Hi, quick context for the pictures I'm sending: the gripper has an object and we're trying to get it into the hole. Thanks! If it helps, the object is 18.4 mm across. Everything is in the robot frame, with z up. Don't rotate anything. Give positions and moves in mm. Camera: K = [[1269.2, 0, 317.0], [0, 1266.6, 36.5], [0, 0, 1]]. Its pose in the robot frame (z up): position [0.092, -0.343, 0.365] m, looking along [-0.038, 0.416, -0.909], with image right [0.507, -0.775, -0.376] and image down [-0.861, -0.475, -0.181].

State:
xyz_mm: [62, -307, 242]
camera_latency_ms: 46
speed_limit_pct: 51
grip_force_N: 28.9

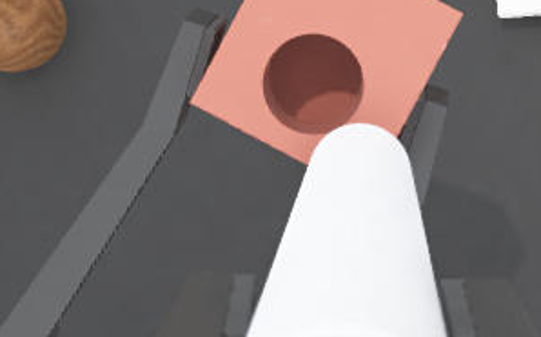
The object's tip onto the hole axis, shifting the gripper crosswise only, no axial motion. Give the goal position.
[71, -293, 248]
